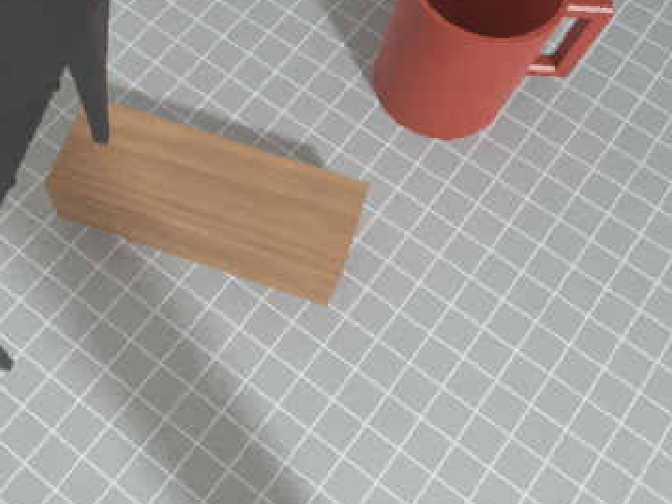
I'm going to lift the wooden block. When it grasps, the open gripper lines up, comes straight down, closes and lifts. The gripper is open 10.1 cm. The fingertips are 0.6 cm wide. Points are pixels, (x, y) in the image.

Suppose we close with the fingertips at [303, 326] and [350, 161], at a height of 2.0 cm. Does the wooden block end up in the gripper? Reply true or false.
true
